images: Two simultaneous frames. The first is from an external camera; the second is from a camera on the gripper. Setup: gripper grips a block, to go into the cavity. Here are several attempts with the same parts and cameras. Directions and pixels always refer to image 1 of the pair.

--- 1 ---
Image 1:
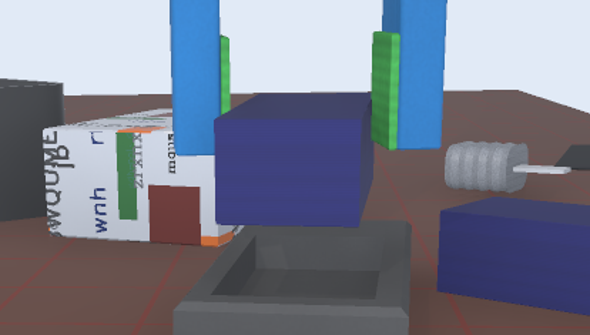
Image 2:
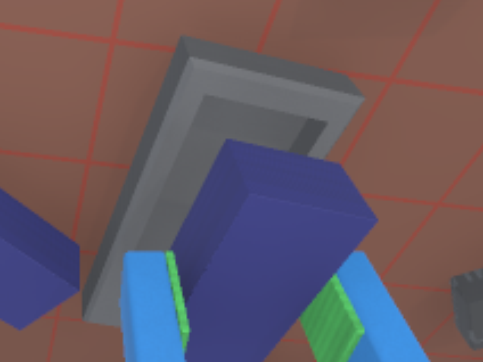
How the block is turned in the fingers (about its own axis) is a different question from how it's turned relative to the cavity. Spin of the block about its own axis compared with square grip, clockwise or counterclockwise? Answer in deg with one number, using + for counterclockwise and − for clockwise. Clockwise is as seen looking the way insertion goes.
-14

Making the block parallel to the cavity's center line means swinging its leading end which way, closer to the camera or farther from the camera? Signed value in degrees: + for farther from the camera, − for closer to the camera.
-1

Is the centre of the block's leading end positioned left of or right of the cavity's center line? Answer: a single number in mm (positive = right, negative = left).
-1.1

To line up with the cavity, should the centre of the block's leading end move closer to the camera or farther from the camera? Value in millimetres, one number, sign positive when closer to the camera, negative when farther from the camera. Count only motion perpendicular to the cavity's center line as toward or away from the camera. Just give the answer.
+0.8

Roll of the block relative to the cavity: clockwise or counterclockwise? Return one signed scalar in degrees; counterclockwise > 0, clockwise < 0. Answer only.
0
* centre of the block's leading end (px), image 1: [302, 199]

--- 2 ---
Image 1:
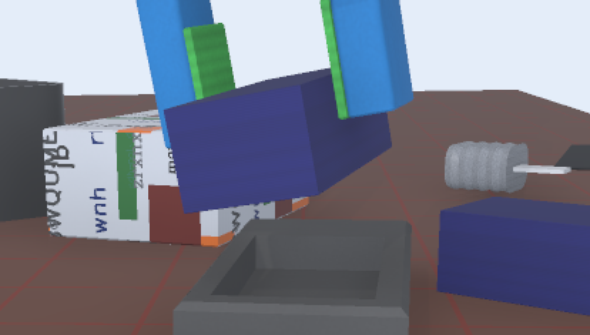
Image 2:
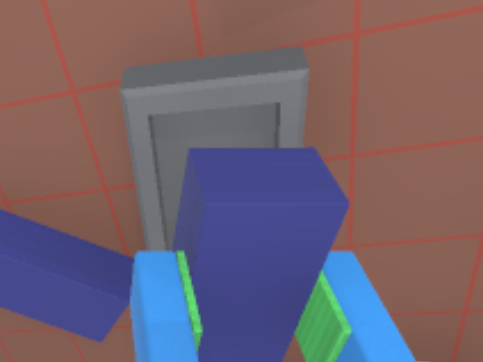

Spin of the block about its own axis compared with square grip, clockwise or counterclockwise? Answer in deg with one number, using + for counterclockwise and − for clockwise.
0

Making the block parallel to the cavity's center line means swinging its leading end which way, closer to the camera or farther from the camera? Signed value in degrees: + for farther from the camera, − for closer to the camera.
+1

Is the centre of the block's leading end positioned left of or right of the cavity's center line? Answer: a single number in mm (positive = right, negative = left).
-2.3

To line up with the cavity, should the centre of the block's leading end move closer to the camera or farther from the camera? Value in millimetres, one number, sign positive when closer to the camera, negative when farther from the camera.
-2.4

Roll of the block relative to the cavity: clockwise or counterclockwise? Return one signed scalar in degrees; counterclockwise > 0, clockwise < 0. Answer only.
-12
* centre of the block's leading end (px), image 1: [297, 177]

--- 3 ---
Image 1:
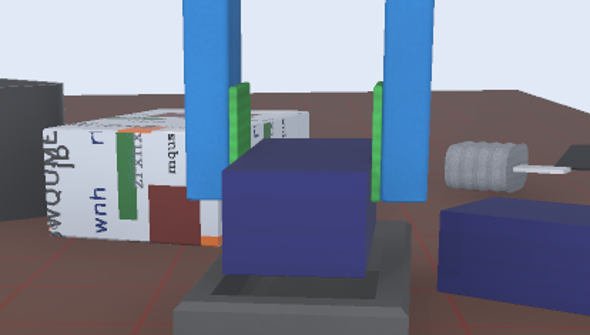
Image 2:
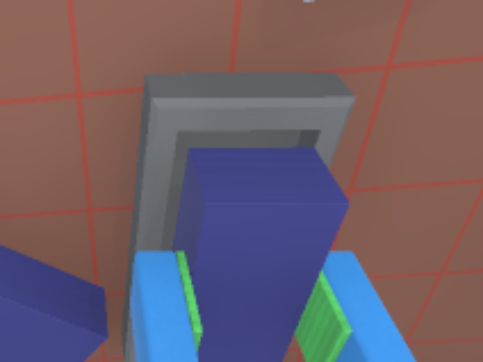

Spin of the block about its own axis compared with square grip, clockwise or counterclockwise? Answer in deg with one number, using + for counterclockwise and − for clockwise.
0

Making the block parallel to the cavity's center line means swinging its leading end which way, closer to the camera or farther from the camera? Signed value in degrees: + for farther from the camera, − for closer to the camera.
0

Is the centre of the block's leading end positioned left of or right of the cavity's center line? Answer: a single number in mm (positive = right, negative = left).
0.0

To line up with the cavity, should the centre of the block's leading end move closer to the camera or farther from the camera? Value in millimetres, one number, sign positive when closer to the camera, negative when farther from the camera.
0.0

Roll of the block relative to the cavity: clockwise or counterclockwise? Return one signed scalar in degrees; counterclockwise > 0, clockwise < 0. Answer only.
0
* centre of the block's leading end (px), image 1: [307, 246]
